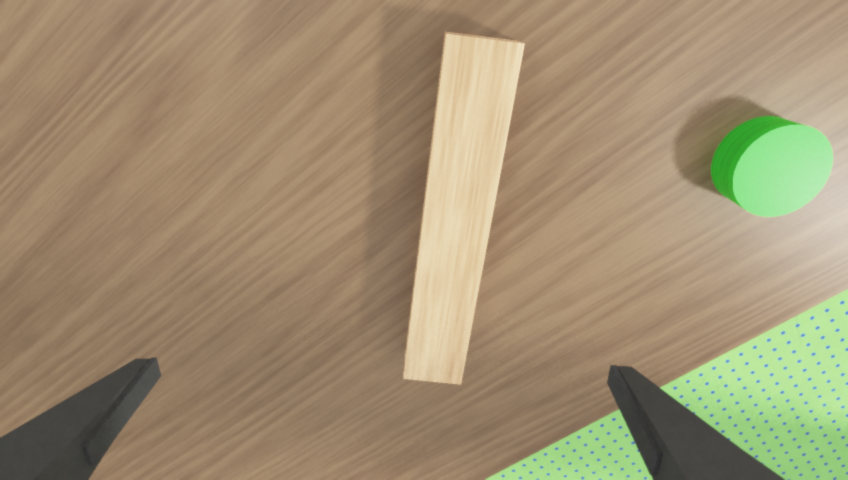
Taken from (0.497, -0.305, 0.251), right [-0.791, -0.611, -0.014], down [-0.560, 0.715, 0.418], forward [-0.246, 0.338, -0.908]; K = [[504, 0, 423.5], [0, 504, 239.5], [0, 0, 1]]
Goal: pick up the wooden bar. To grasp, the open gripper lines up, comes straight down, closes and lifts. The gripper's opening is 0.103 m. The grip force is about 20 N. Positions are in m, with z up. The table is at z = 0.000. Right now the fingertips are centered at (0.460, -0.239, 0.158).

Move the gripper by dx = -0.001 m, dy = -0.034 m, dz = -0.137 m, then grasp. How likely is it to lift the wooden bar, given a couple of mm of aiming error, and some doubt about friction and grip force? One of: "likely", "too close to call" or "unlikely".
too close to call

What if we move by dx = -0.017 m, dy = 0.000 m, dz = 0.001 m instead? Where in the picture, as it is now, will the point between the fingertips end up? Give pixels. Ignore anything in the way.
(439, 406)

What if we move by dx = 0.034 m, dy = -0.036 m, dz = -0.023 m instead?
(364, 134)
